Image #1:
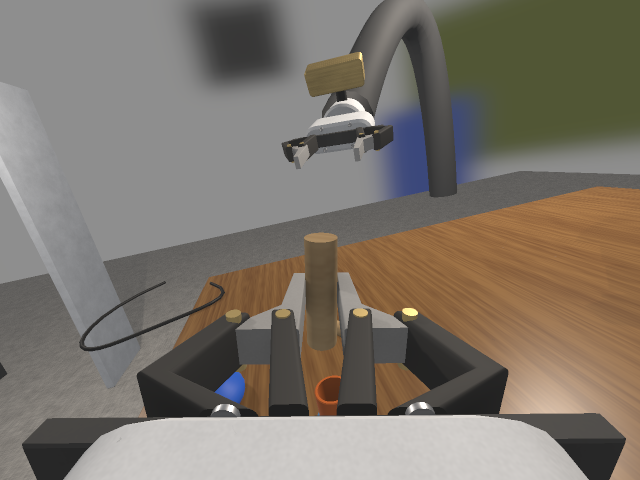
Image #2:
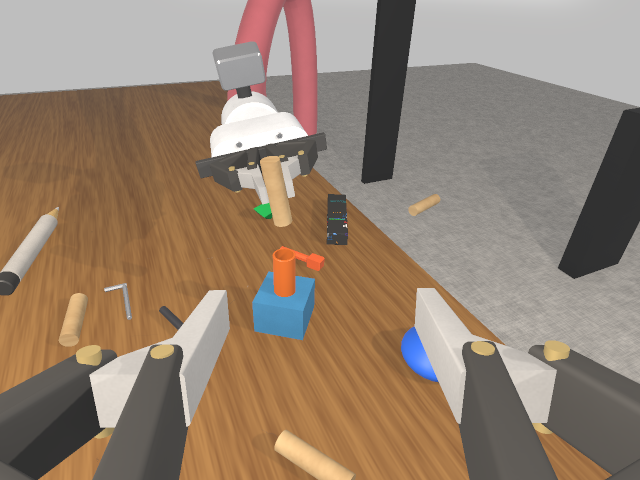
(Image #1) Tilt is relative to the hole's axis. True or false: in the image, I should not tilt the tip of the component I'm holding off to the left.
True
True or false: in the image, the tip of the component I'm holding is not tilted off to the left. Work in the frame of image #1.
False
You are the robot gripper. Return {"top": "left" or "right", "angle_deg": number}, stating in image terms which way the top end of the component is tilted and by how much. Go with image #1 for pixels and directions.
{"top": "right", "angle_deg": 9}
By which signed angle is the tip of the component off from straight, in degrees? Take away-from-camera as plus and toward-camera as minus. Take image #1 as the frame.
+2°
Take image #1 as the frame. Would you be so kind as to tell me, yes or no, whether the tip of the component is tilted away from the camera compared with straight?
Yes
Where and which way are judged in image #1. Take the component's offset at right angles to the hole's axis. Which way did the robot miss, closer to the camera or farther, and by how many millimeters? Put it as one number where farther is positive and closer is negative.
-0.9 mm
